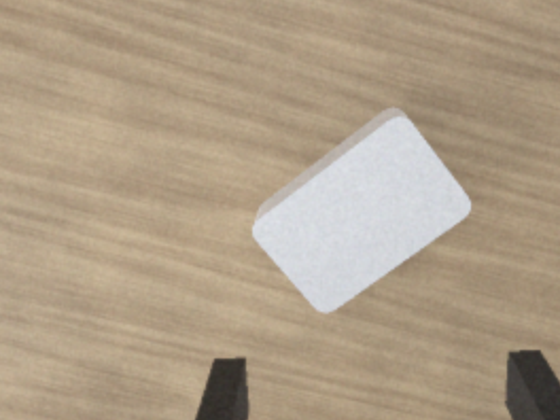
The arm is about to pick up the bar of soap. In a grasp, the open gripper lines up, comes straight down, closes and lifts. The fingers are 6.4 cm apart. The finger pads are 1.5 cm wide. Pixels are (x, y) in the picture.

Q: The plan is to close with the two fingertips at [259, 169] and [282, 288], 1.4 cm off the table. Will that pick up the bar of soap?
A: No.
